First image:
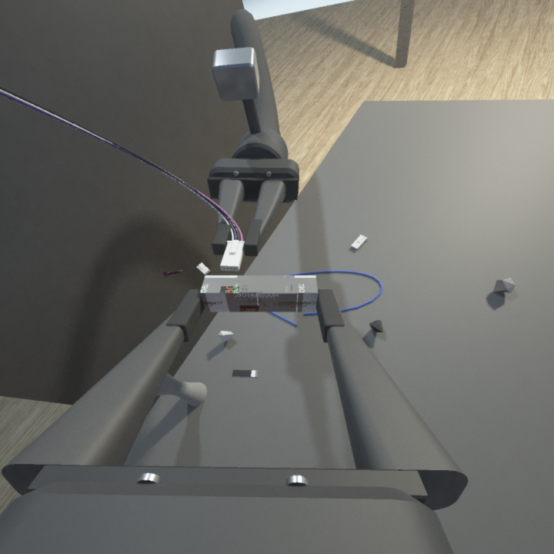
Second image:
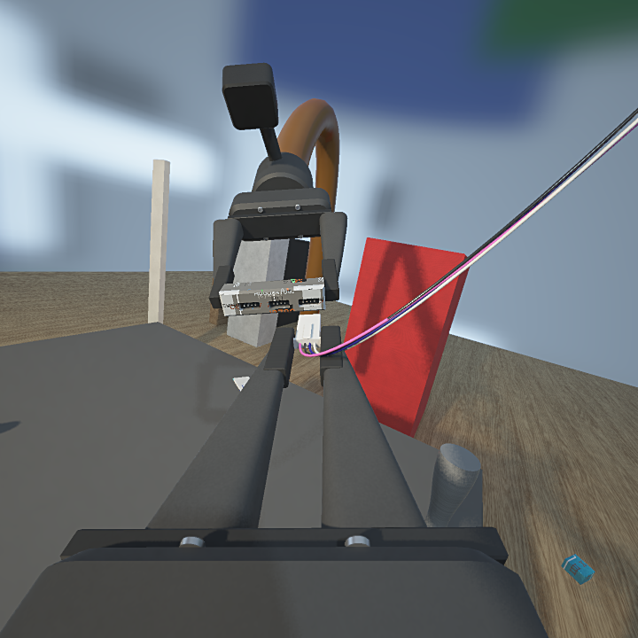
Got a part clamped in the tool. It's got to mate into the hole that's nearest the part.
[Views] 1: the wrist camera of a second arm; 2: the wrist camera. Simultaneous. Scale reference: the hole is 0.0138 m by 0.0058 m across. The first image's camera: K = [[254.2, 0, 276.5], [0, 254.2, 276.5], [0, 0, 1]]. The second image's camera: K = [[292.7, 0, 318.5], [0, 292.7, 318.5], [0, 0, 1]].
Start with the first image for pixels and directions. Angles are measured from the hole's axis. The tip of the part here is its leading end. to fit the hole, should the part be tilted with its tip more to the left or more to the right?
right
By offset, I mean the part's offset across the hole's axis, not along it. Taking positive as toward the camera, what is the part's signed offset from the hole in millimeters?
-1.6 mm
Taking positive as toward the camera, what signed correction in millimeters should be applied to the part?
+1.6 mm
